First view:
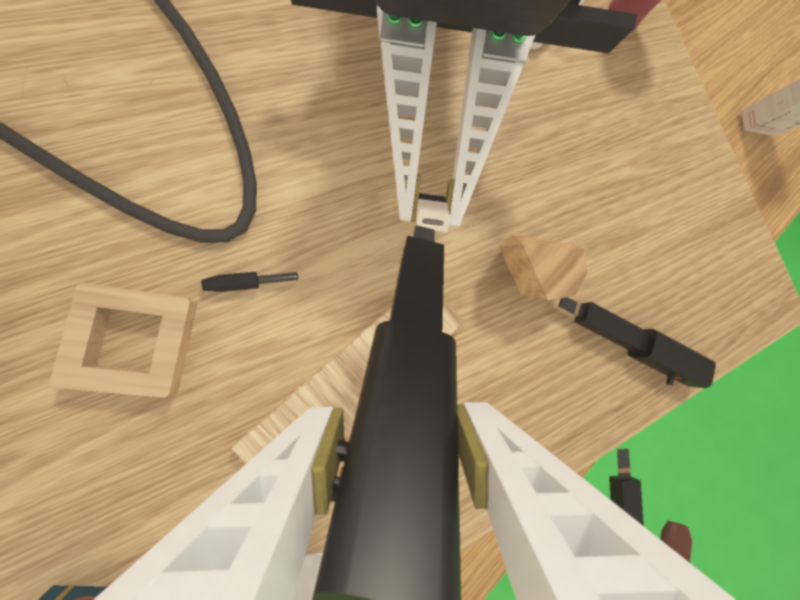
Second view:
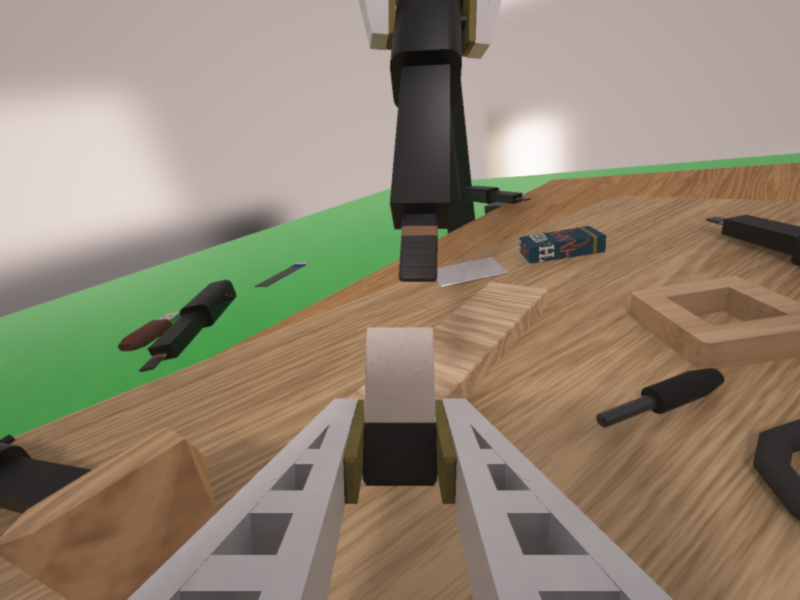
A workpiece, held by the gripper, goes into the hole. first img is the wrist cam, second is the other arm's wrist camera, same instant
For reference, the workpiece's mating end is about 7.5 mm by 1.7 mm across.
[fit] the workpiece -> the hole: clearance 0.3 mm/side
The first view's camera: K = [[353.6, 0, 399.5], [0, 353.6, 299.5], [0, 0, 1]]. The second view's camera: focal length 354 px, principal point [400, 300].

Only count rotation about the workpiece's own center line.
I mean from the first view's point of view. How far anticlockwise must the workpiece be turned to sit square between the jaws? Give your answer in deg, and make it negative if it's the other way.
12.8
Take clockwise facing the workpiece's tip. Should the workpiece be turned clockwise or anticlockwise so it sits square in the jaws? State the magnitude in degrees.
12.8° clockwise
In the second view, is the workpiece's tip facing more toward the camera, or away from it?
Toward
